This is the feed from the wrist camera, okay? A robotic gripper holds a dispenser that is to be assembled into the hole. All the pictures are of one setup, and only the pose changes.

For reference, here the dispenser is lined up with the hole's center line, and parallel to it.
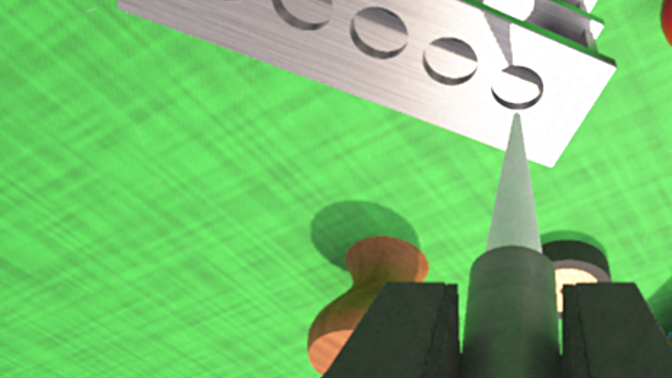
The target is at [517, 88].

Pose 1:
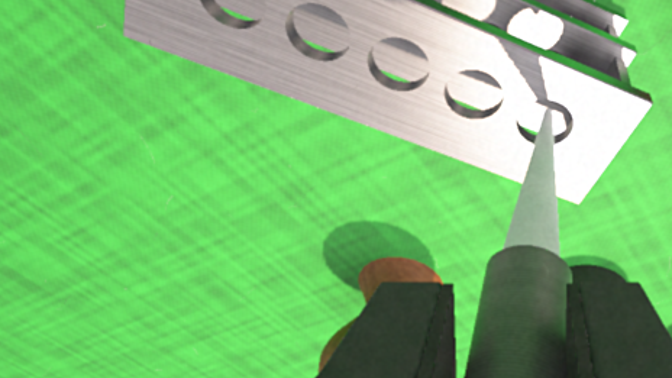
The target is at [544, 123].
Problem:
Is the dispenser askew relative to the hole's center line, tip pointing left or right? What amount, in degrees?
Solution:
5° right
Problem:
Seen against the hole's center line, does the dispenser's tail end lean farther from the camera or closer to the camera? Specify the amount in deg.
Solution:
1° farther
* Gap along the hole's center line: 0.2 mm

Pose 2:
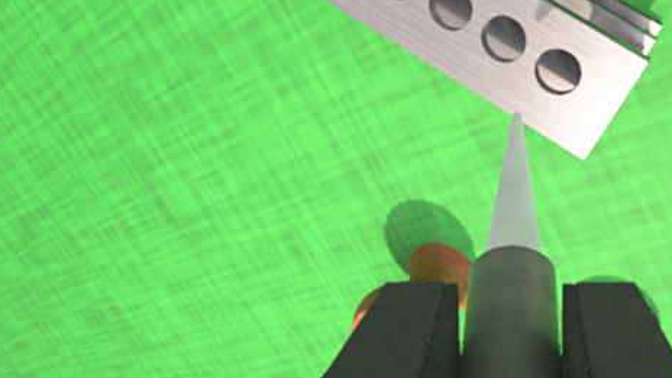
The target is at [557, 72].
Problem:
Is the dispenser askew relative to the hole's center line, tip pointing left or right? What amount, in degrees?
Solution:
17° left
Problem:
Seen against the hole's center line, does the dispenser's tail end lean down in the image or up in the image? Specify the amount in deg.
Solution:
13° down
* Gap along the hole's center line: 30.4 mm

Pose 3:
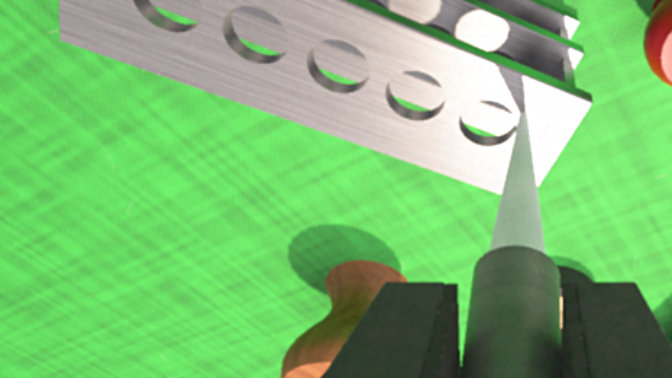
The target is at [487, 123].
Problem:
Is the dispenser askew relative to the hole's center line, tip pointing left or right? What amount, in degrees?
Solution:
1° right
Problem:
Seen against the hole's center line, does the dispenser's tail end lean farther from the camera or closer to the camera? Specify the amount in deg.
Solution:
0°
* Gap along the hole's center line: 0.7 mm

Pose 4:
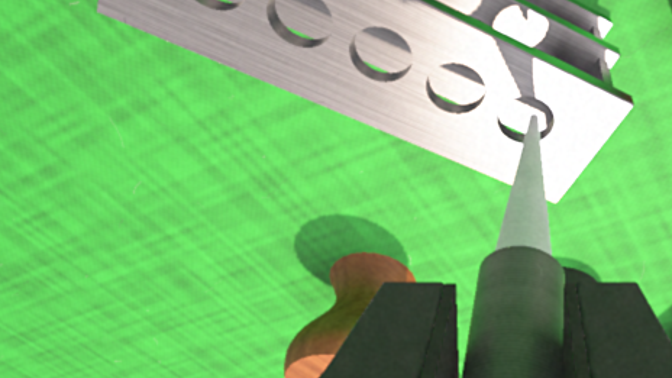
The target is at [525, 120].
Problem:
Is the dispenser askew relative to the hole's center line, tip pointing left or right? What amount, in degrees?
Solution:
2° right
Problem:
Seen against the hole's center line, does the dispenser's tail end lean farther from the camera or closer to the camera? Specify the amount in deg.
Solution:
0°
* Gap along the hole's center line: 0.2 mm

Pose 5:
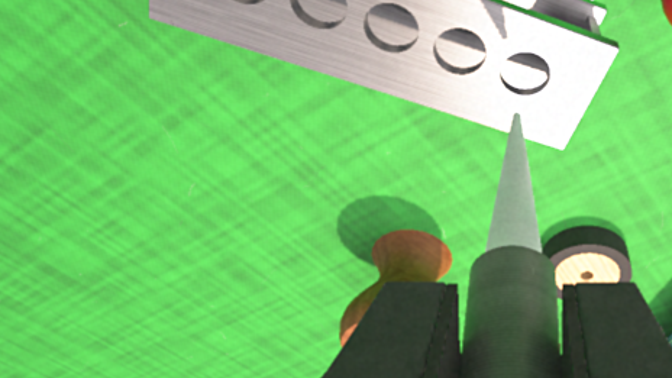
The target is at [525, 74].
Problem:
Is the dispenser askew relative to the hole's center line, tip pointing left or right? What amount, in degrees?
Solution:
0°
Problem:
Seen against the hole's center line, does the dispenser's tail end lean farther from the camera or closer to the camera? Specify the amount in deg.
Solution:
0°
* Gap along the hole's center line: 19.8 mm
